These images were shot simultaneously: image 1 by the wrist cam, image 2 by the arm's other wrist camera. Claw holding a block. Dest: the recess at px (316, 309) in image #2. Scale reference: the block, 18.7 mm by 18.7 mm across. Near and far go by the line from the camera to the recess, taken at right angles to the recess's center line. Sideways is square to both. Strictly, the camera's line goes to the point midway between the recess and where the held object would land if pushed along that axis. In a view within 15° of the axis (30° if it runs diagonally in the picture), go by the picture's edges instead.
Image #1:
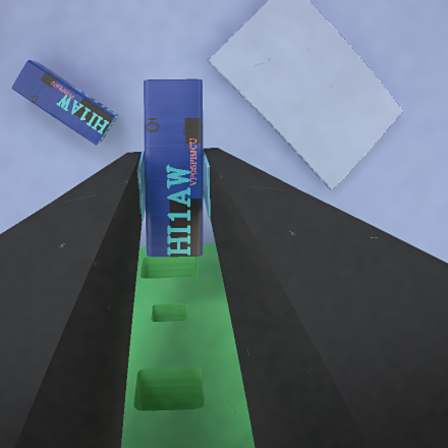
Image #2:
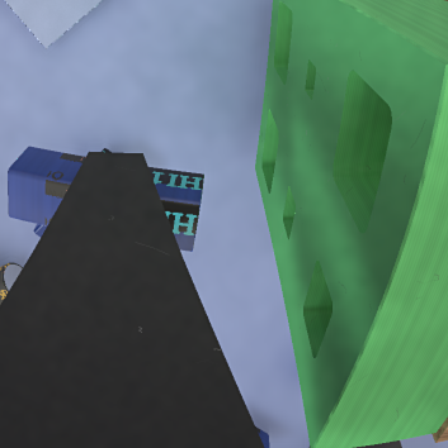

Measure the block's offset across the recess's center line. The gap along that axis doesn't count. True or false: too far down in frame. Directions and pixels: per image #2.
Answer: False
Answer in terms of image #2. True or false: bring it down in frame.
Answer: True
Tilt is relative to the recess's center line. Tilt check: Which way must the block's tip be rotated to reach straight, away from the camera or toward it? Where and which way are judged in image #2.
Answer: The tip must be rotated 2° away from the camera.
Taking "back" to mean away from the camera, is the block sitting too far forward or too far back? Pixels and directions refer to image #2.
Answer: too far back
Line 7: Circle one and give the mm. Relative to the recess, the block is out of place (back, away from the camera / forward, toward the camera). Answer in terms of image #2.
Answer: Back, away from the camera, 28.5 mm
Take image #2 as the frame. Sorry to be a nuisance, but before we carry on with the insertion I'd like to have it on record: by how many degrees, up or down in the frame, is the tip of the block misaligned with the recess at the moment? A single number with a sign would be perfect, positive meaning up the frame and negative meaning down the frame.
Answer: -5°
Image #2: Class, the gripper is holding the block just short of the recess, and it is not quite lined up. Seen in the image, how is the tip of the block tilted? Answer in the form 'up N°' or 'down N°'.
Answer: down 5°
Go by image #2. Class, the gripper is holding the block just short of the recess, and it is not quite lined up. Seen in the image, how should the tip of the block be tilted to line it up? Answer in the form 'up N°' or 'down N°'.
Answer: up 5°
